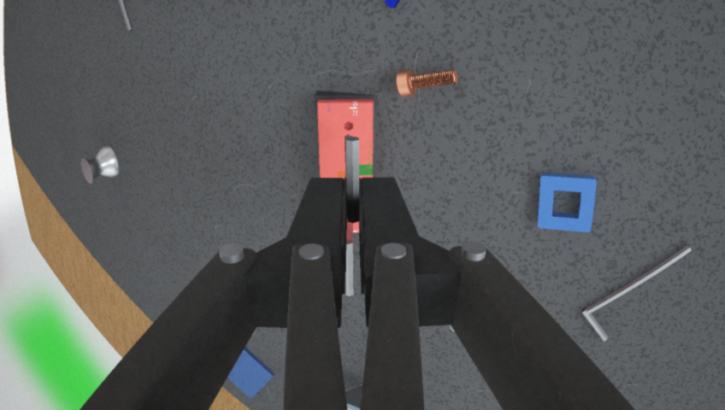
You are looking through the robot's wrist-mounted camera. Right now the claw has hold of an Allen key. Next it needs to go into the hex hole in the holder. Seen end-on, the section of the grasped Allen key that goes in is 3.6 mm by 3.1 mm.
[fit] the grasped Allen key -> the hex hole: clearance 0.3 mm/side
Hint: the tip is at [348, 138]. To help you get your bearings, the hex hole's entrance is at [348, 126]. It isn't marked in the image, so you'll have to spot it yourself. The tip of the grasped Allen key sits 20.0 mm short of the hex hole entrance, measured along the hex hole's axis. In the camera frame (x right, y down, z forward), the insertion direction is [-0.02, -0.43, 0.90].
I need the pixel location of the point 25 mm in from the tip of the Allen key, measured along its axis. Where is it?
[349, 162]
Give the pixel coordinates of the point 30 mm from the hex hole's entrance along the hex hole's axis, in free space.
[347, 146]
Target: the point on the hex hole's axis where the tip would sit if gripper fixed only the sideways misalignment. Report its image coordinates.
[348, 138]
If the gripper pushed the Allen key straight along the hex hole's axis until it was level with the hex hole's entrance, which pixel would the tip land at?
[348, 125]
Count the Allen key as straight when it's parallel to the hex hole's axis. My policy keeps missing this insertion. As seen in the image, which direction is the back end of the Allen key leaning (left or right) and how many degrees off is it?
Right, 2 degrees
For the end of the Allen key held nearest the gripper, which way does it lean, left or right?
right
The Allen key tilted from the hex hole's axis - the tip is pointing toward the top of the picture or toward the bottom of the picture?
Up
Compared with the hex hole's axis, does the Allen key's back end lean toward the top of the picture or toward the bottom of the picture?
Down
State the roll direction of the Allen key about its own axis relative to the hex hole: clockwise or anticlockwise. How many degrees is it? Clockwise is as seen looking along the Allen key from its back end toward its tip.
Hard to tell from this view: probably between 6 degrees clockwise and 25 degrees anticlockwise. A closer look or another angle would help.
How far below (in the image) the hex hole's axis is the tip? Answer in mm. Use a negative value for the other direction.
-0.2
